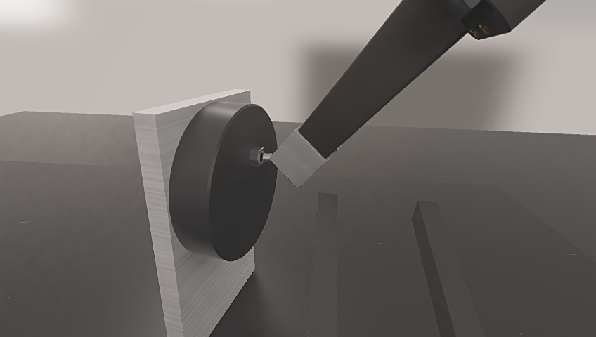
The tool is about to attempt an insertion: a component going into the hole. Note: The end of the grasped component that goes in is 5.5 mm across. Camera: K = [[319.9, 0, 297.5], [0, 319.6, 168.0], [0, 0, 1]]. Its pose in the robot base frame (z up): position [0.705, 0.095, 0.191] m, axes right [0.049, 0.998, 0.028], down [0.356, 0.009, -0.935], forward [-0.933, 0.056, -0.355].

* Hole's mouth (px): x=261, y=157
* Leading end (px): x=262, y=157
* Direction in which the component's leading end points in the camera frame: [-0.99, -0.06, 0.09]
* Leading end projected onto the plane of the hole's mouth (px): x=261, y=157
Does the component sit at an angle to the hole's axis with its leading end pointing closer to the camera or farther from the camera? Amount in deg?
Can't tell exactly from this view: somewhere between 15 degrees closer and 13 degrees farther. A closer look or another angle would help.
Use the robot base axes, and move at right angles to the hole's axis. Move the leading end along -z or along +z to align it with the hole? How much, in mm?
0 mm
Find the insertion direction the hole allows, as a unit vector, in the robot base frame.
[-0.34, -0.94, 0.00]
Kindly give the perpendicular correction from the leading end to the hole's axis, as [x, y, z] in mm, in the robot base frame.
[0.2, -0.1, 0.0]
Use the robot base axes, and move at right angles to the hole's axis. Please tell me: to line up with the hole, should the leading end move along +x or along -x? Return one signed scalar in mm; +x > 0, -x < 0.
0
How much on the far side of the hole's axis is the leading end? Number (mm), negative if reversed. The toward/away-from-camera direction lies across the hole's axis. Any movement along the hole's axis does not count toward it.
0
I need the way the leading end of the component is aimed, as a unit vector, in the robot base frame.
[-0.15, -0.99, -0.01]
